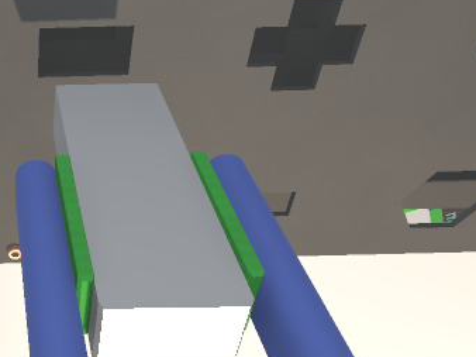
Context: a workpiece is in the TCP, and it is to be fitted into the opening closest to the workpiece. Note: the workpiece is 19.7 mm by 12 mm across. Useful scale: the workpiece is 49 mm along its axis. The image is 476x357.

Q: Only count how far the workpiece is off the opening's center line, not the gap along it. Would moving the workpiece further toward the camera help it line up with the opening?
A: Yes
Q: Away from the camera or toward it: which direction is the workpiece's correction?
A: Toward the camera.
